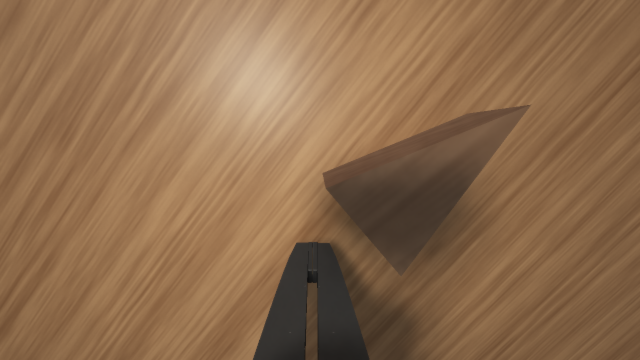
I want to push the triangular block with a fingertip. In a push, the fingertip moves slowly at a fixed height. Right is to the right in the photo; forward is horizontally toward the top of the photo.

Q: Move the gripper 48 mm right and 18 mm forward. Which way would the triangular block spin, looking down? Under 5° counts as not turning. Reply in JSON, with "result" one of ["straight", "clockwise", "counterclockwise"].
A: {"result": "counterclockwise"}

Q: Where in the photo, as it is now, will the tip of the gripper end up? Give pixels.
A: (394, 218)

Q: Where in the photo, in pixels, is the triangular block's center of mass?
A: (400, 183)
